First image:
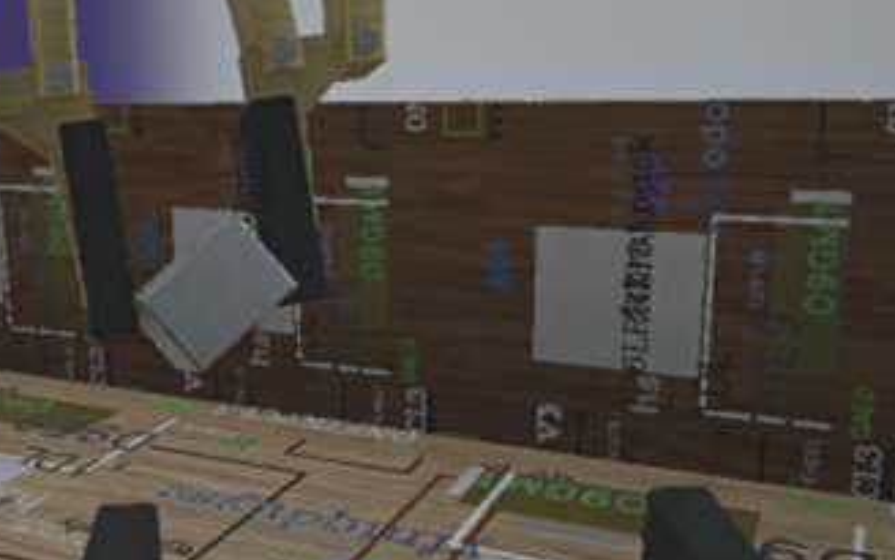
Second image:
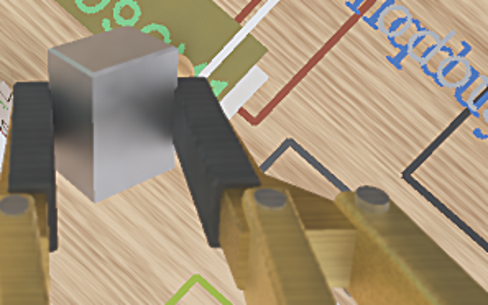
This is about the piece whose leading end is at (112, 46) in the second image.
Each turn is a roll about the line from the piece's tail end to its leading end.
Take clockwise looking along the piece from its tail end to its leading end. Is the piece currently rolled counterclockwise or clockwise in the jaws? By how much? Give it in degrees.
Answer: 32° clockwise

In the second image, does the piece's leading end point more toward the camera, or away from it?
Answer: Toward

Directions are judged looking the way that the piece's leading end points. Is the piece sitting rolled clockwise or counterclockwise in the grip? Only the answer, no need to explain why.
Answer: Clockwise
